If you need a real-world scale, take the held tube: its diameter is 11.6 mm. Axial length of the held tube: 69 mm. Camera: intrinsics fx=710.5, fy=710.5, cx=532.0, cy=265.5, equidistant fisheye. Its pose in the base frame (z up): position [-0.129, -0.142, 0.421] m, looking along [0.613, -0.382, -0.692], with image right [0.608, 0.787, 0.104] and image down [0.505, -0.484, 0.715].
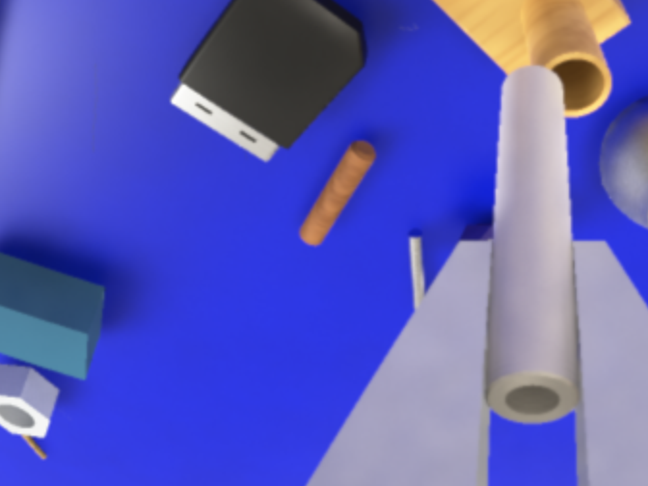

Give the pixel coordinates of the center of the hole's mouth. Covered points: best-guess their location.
[574, 85]
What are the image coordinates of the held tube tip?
[532, 91]
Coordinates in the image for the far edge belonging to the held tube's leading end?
[538, 115]
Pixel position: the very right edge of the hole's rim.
[604, 78]
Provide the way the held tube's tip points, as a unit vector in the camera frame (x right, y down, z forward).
[0.00, -0.72, 0.69]
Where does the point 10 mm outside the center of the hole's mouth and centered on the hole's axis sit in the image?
[582, 113]
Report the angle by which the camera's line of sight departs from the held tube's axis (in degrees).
32 degrees
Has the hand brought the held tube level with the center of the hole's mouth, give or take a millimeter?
yes
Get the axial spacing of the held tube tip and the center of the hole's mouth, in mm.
0.8 mm
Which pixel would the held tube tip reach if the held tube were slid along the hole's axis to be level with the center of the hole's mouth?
[532, 89]
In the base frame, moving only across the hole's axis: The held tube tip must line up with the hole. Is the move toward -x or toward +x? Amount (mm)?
+x, 4.7 mm
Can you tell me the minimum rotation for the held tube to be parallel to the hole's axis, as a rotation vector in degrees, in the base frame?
[-5, 3, 0]
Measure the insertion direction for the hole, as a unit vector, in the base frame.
[0.00, 0.00, -1.00]
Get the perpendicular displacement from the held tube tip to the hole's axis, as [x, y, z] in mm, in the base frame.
[4.7, 6.7, 0.0]
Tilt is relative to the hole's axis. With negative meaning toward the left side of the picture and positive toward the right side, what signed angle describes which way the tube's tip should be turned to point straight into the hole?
-6°
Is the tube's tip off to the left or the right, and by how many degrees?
The right, 6°
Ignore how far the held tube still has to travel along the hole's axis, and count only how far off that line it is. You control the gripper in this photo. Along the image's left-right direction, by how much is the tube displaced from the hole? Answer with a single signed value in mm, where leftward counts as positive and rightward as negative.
+8.1 mm
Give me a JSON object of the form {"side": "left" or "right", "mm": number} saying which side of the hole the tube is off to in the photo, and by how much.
{"side": "left", "mm": 8.1}
